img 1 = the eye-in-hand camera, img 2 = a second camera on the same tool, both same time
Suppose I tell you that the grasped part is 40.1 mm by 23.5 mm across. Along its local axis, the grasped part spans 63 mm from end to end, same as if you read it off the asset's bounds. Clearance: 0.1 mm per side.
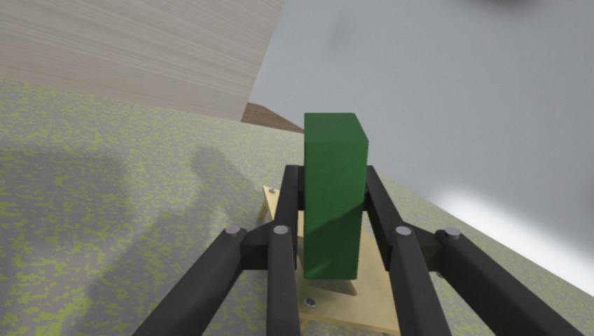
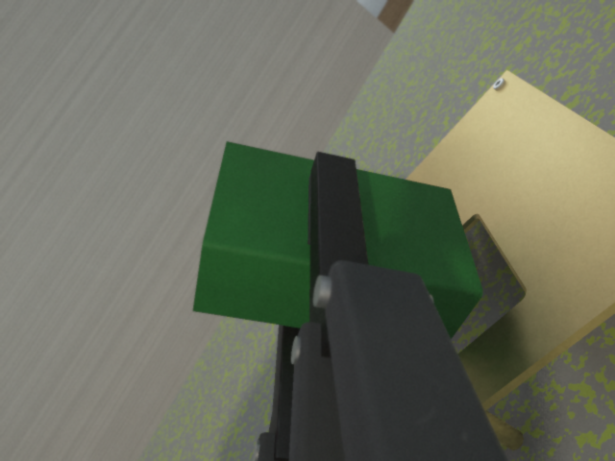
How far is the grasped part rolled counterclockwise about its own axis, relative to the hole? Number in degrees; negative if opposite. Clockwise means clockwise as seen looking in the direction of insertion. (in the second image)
-12.3
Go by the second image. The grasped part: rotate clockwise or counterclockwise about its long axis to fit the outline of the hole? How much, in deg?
12.3° counterclockwise
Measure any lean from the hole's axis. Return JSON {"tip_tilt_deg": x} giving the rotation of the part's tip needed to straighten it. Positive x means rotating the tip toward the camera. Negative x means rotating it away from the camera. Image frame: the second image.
{"tip_tilt_deg": -5.0}
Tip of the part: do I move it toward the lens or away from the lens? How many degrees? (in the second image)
Away from the lens, 5.0°
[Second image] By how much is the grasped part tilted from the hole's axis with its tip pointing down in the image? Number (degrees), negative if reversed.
-23.6
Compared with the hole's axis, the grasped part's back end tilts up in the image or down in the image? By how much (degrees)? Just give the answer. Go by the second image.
23.6° down
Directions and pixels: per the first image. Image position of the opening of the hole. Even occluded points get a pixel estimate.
(321, 262)
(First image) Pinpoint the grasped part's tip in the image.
(327, 250)
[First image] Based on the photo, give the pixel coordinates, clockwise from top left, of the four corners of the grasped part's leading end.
(303, 227), (347, 227), (357, 279), (303, 279)
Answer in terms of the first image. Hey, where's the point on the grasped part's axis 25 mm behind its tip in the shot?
(329, 206)
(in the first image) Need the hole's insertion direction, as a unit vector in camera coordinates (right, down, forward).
[-0.39, 0.88, 0.26]
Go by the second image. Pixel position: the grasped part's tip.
(446, 265)
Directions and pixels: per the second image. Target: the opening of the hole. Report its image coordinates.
(464, 278)
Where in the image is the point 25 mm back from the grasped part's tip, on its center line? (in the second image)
(357, 249)
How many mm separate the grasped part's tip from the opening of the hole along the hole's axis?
7.1 mm
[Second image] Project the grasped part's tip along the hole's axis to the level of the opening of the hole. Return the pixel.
(464, 278)
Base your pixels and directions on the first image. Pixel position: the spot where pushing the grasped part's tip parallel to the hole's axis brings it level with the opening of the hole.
(321, 262)
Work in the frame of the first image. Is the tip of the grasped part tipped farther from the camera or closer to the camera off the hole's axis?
Farther
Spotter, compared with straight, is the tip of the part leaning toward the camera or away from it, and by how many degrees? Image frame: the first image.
Away from the camera, 14.9°
